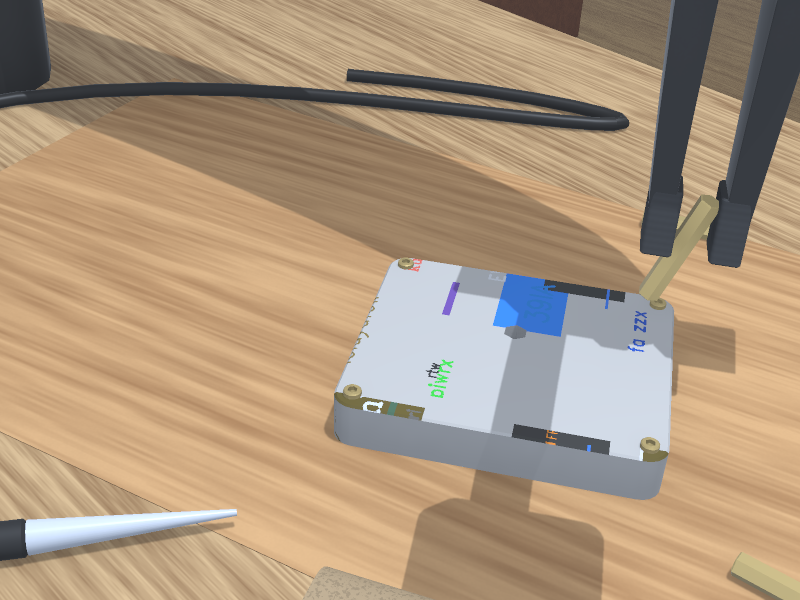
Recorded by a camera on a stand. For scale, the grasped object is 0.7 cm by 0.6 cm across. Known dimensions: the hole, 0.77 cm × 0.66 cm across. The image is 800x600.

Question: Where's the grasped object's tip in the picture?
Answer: [647, 294]

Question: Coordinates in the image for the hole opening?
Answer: [515, 332]

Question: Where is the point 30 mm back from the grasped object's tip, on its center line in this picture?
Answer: [696, 222]

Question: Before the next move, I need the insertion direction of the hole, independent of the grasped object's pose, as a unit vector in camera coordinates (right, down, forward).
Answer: [-0.04, 0.82, 0.57]

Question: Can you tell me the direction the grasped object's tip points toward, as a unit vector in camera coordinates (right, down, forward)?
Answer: [-0.33, 0.69, 0.65]

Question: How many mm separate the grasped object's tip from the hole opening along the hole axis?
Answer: 16.5 mm

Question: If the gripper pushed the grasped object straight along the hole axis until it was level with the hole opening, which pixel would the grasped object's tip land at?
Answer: [638, 337]

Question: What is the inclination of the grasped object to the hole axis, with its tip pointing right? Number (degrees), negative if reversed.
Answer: -18

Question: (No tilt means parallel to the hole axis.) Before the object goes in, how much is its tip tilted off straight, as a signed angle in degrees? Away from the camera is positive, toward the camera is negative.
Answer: +4°
